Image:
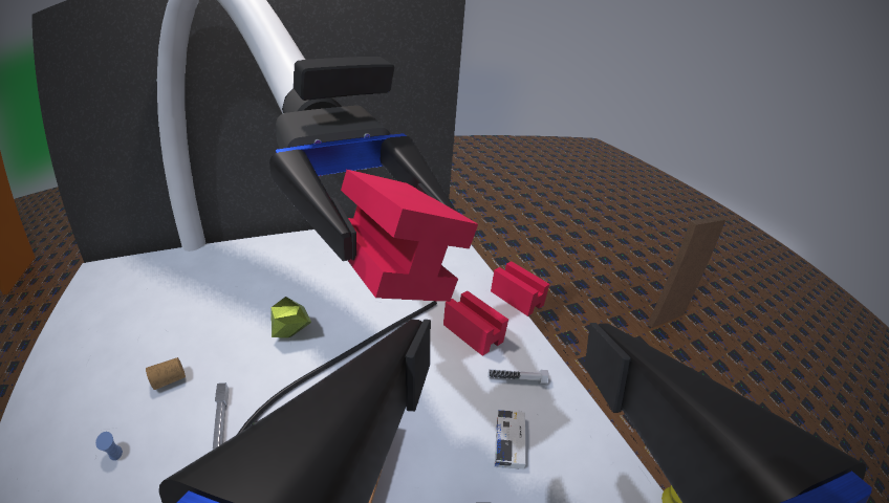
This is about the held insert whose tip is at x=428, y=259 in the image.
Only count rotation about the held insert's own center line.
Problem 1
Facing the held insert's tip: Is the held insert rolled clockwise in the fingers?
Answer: Yes
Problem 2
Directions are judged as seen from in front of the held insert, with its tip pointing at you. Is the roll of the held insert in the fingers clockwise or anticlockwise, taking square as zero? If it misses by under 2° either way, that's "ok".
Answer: Clockwise
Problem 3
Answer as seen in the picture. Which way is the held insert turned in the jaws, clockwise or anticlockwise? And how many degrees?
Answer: 20° clockwise
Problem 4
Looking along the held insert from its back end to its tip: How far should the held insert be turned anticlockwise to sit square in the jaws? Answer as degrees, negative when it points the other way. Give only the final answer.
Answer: -20
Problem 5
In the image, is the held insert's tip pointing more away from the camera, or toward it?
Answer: Toward
